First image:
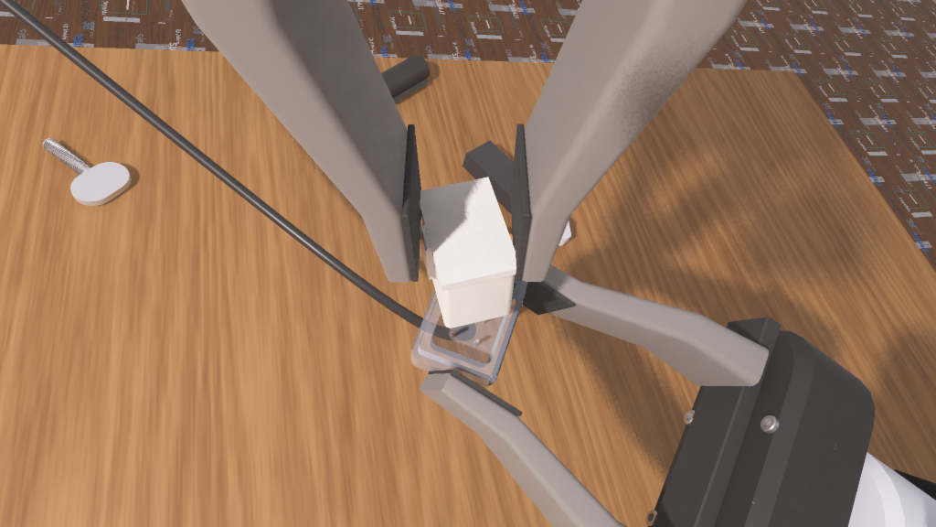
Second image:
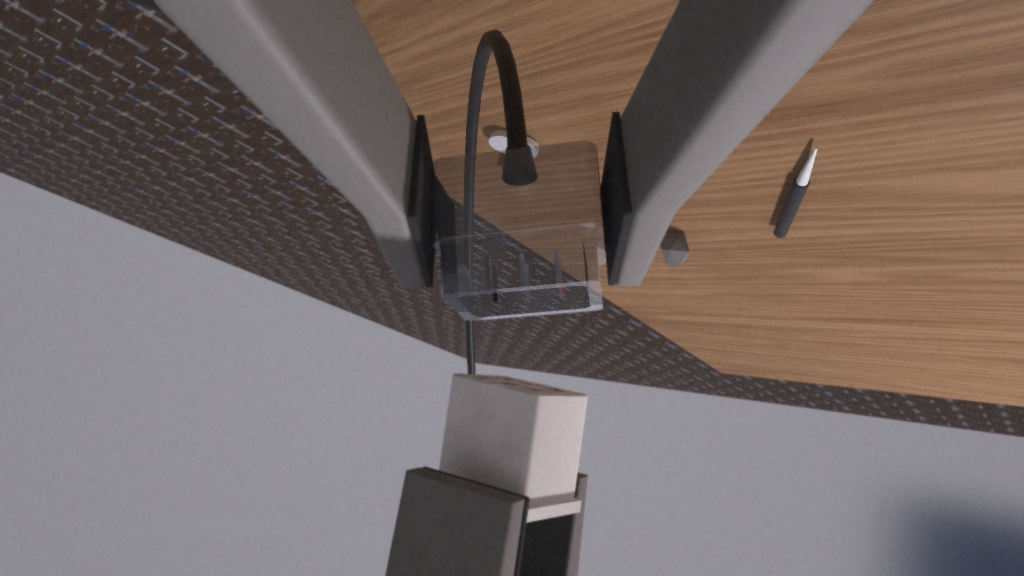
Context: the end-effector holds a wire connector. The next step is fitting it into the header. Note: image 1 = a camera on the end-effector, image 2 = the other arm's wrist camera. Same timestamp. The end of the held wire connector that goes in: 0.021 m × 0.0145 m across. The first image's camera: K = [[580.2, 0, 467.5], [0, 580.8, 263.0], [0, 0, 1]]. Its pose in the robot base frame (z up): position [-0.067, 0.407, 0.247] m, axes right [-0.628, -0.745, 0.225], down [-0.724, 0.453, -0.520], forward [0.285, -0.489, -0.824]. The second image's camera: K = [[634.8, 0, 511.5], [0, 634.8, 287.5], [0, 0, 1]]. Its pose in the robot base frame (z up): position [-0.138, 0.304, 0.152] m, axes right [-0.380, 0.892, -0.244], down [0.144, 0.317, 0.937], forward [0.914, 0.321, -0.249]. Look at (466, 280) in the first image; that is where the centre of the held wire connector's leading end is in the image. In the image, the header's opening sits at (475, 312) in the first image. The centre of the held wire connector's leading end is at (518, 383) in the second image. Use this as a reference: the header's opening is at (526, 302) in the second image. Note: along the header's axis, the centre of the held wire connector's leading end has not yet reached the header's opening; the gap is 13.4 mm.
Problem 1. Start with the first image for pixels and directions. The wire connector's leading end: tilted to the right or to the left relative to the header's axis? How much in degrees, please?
right, 6°
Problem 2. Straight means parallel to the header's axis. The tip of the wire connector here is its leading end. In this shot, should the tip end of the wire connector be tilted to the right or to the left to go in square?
It should be tilted to the left.
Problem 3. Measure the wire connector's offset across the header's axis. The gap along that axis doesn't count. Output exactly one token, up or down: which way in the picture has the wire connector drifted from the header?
up
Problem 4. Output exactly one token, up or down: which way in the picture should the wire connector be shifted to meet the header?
down
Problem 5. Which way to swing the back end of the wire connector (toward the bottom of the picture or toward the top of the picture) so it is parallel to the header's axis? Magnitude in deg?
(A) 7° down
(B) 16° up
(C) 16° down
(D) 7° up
C
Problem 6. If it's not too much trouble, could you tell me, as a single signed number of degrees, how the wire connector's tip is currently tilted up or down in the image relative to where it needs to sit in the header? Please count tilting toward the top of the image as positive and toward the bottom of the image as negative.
-16°
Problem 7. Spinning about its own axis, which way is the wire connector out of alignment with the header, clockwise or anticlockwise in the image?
It's out anticlockwise.
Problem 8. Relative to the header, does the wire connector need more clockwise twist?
Yes.
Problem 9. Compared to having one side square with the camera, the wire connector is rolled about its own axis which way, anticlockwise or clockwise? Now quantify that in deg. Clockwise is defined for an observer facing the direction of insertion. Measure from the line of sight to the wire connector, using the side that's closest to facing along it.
anticlockwise, 14°
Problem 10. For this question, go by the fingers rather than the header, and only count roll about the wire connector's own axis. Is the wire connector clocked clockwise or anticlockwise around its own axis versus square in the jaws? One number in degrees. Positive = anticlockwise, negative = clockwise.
14
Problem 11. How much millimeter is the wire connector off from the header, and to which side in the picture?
3.5 mm to the left
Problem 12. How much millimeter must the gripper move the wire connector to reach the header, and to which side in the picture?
3.5 mm to the right
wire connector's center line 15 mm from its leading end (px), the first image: (466, 242)
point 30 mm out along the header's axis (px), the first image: (494, 280)
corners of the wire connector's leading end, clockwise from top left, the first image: (424, 249), (485, 236), (511, 314), (445, 330)
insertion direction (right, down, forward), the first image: [-0.11, 0.28, 0.95]
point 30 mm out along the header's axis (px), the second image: (536, 481)
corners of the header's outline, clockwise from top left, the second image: (455, 296), (586, 284), (590, 307), (475, 317)
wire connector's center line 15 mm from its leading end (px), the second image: (507, 469)
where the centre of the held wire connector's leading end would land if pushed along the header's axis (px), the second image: (515, 310)
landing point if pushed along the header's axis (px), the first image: (460, 294)
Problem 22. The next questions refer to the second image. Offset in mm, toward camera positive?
-5.1 mm
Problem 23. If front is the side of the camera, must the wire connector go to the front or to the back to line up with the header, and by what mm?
To the front, 5.1 mm.
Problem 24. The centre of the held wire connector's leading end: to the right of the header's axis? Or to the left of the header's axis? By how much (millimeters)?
left, 2.0 mm
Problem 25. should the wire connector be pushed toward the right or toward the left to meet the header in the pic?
toward the right
